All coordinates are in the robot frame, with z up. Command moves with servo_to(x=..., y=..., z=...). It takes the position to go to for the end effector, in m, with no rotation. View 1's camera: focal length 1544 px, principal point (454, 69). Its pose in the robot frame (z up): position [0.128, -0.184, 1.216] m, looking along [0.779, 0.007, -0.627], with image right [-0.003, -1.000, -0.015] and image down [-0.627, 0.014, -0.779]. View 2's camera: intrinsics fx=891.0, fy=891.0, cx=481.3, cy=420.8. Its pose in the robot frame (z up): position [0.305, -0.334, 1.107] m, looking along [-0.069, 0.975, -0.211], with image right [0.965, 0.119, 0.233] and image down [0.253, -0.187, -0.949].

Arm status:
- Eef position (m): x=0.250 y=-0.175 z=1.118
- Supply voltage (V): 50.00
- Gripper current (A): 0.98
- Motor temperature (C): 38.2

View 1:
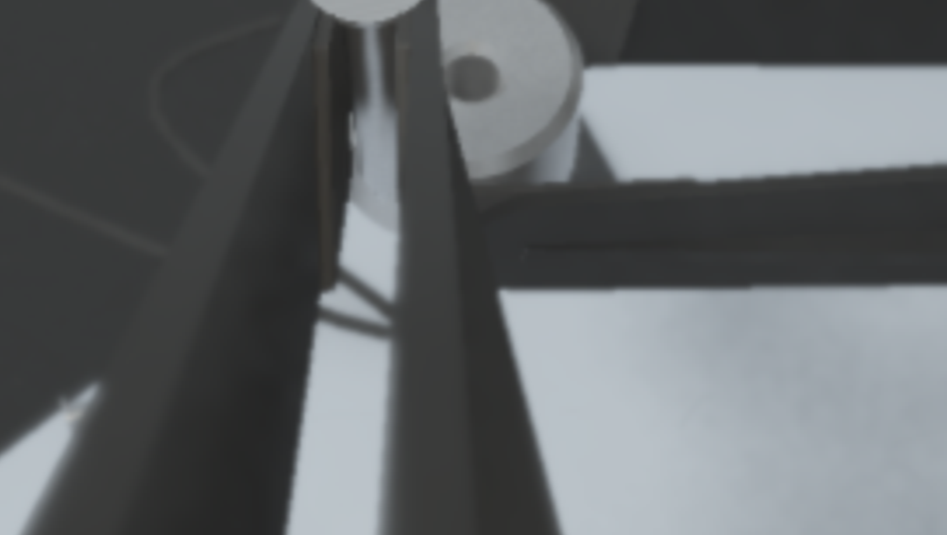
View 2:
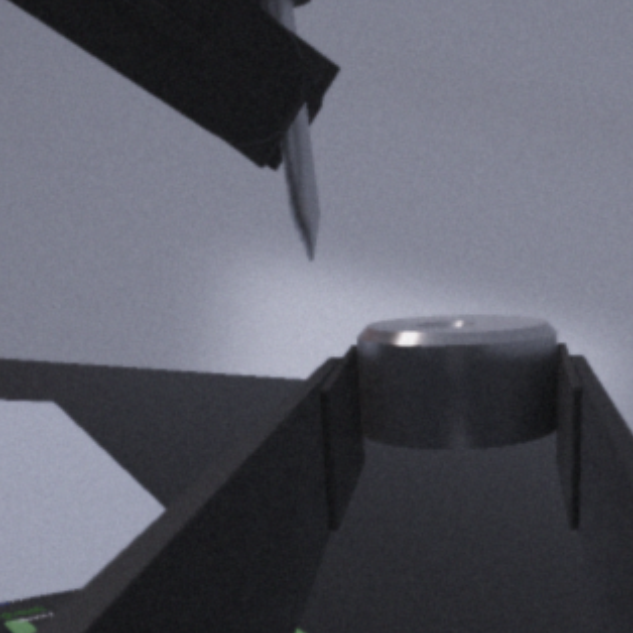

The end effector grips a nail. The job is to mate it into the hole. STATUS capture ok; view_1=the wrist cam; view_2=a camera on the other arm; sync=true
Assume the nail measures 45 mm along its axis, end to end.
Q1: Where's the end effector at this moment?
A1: x=0.250 y=-0.175 z=1.118
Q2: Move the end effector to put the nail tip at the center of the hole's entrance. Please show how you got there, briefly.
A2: Now at x=0.250 y=-0.175 z=1.118
Move by x=0.028 y=-0.010 z=-0.004
x: 0.250 + 0.028 = 0.278
y: -0.175 - 0.010 = -0.185
z: 1.118 - 0.004 = 1.114
=> servo_to(x=0.278, y=-0.185, z=1.114)
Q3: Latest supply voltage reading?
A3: 50.00 V
